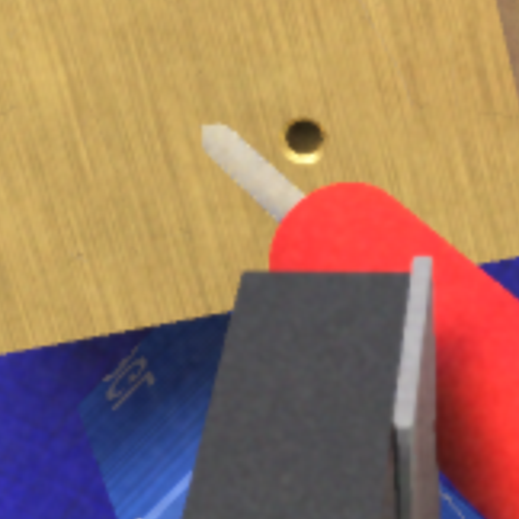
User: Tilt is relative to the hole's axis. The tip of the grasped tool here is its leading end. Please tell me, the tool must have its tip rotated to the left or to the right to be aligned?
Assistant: To the right.
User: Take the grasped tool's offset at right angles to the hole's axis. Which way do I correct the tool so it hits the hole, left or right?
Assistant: right
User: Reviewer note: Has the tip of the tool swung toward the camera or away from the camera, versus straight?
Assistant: The tip has swung 13° away from the camera.
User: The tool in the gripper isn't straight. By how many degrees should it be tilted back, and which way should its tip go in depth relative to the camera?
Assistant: 13°, tip toward the camera
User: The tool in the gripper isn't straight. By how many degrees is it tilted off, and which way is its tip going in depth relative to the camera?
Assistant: 13°, tip away from the camera
